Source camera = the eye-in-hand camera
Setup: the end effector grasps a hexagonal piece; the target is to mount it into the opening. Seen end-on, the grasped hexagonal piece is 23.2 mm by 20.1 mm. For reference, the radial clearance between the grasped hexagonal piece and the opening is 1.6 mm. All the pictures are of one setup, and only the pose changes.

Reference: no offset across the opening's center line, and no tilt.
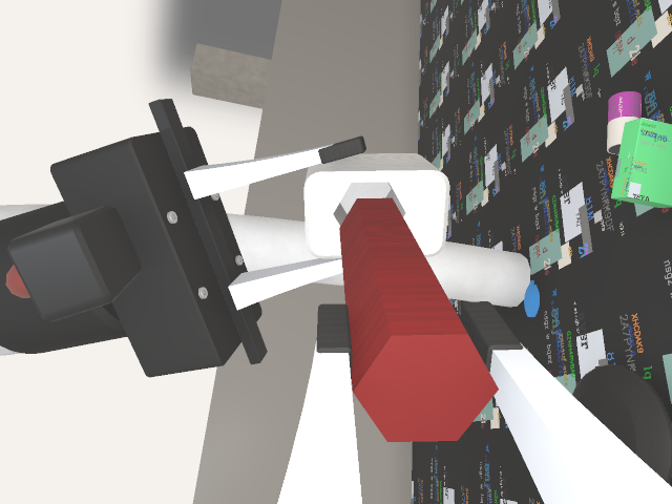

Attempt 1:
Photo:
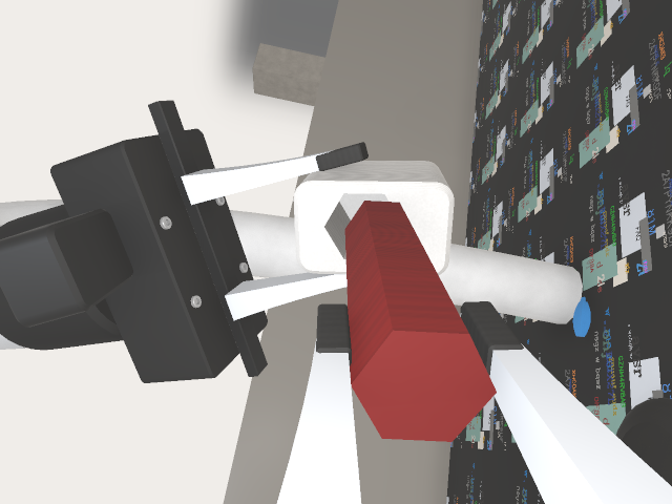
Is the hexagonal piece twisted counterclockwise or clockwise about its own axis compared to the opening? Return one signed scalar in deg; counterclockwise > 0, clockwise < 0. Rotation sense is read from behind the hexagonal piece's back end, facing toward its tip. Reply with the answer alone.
-3
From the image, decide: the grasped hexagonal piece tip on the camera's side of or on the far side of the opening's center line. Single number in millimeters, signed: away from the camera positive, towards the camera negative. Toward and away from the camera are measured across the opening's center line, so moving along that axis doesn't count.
0.0
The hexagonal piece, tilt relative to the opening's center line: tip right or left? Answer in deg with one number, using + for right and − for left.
-6
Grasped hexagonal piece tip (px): [379, 230]
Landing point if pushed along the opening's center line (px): [379, 229]
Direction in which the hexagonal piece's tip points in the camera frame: [0.01, -0.33, 0.94]

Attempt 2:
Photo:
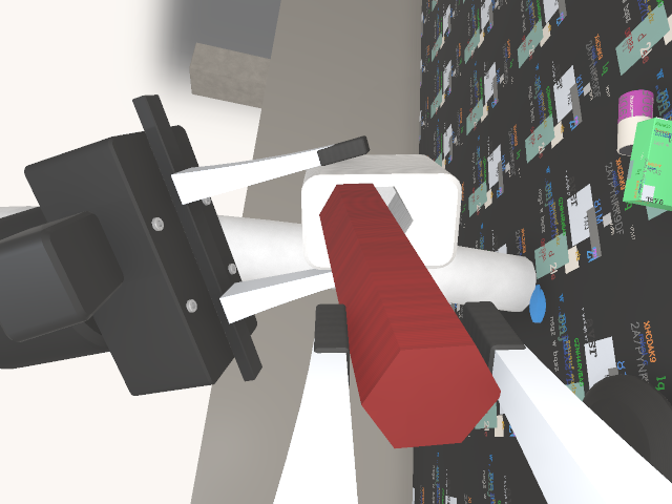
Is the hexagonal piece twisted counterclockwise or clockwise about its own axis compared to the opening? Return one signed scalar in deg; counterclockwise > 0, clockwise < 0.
0
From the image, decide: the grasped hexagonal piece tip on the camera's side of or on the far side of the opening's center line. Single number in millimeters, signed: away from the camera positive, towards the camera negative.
-5.0
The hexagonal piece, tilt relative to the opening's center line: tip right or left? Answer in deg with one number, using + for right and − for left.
-4
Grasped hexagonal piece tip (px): [354, 213]
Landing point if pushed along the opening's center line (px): [353, 211]
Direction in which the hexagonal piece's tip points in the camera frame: [-0.11, -0.42, 0.90]

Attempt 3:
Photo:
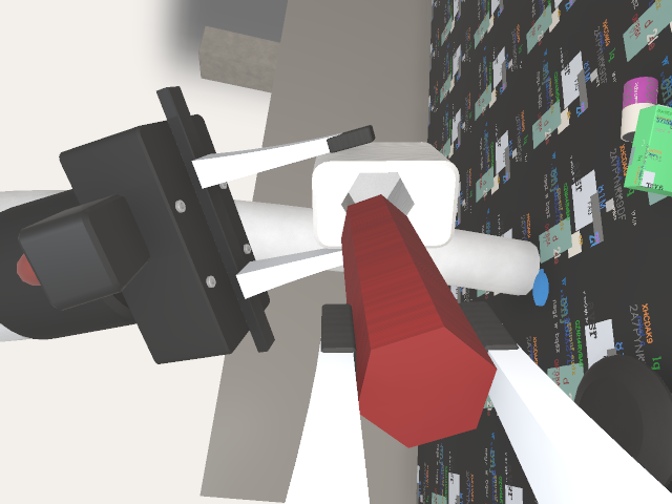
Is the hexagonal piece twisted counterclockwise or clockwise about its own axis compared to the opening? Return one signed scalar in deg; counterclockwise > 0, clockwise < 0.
19
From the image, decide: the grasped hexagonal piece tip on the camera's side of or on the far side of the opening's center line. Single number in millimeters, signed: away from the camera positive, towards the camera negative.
2.2
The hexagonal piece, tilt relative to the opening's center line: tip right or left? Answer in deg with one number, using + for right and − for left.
-2
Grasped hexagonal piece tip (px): [373, 227]
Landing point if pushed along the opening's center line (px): [370, 212]
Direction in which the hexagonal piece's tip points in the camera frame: [-0.01, -0.35, 0.94]

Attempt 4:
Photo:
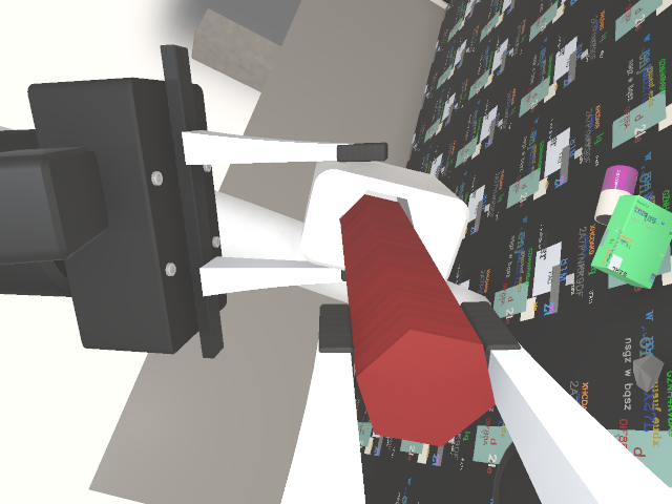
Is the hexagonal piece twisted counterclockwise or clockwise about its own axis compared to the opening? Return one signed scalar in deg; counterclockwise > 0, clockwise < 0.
0
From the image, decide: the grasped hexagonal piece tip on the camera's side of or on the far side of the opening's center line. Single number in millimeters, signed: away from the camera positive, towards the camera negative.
-0.9
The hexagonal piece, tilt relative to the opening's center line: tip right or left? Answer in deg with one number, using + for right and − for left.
0
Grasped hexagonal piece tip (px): [373, 226]
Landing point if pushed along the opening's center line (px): [373, 226]
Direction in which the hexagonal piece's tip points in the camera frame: [-0.02, -0.35, 0.94]

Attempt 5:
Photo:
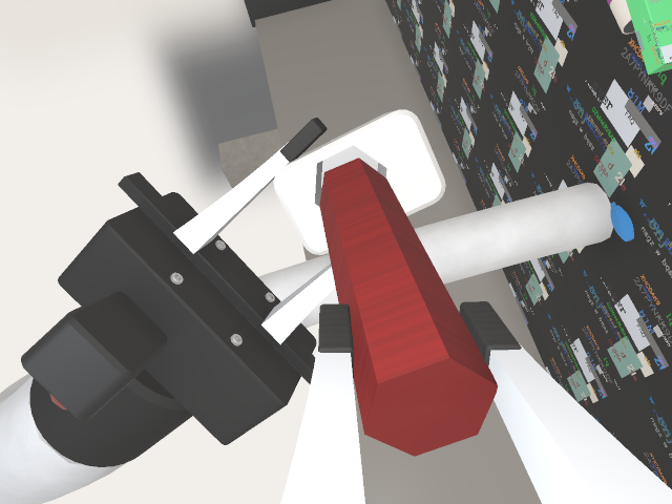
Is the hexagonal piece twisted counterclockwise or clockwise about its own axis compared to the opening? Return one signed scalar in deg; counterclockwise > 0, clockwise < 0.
-4
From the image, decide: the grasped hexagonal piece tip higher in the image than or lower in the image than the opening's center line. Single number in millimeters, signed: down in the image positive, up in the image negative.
1.0
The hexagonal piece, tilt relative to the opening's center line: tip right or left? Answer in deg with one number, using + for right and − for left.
-8
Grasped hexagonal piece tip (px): [352, 192]
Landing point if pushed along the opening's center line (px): [352, 189]
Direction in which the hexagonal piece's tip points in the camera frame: [-0.11, -0.52, 0.85]

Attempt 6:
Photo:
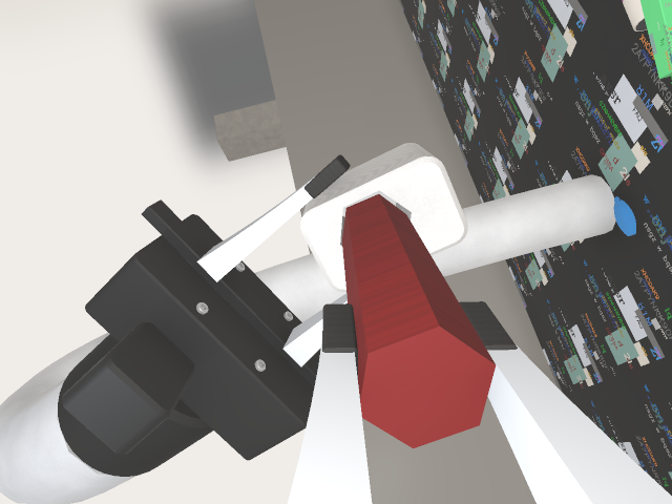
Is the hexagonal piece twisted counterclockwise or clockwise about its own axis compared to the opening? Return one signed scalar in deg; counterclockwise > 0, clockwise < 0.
-2
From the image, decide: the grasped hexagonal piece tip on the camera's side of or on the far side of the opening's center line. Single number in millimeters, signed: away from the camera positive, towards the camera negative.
-2.0
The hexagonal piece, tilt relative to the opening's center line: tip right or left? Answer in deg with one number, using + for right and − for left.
-2
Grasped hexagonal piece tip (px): [373, 227]
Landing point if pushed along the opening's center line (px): [373, 223]
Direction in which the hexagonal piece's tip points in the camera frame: [-0.01, -0.35, 0.94]

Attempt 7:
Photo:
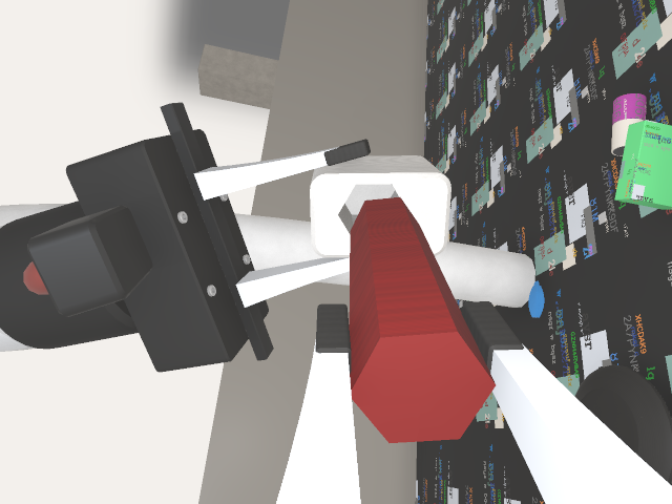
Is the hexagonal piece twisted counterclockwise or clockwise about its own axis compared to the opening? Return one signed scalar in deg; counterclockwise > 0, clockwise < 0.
5
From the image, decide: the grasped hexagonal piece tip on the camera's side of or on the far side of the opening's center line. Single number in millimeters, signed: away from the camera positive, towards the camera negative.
-0.9
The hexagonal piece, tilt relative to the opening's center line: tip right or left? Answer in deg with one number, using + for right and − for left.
2
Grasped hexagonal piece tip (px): [384, 228]
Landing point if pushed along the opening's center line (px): [378, 210]
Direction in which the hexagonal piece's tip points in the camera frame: [0.03, -0.35, 0.94]
